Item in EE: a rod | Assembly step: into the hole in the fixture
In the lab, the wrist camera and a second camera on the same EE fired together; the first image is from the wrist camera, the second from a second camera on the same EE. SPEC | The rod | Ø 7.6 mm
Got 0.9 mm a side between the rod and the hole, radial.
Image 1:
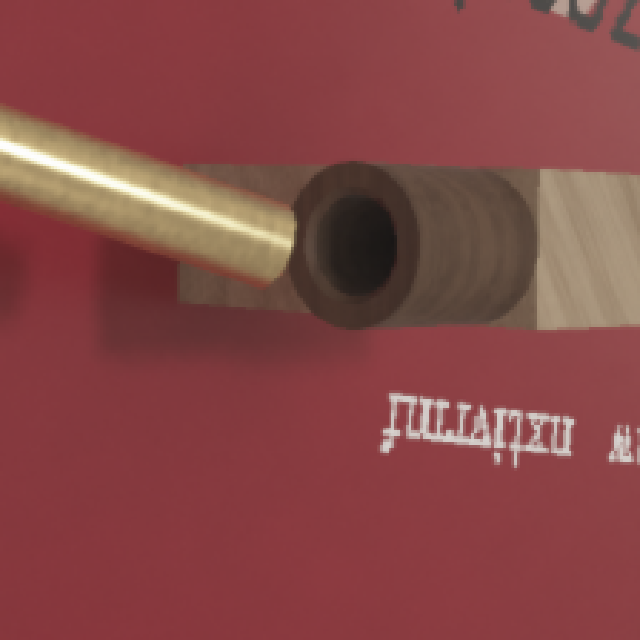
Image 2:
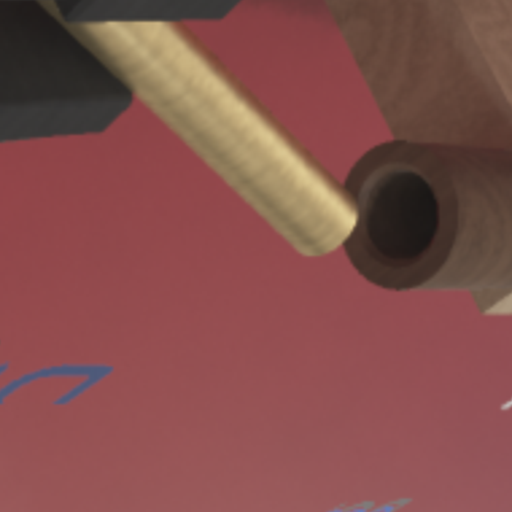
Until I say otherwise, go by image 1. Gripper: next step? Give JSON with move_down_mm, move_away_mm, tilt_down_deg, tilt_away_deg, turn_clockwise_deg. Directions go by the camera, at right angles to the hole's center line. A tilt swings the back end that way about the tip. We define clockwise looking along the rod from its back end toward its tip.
{"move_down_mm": -0.2, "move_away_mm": 1.2, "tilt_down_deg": 17, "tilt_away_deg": -25, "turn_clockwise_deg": 0}
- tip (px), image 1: [276, 247]
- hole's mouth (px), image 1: [350, 245]
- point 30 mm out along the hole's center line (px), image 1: [126, 243]
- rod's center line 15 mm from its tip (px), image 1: [122, 194]
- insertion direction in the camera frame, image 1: [0.69, 0.06, 0.72]
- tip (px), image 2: [325, 224]
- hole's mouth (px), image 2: [396, 214]
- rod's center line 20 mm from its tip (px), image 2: [212, 111]
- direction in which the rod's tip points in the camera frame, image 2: [0.52, 0.59, 0.62]
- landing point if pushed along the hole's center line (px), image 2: [400, 226]
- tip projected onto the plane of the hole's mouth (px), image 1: [361, 247]
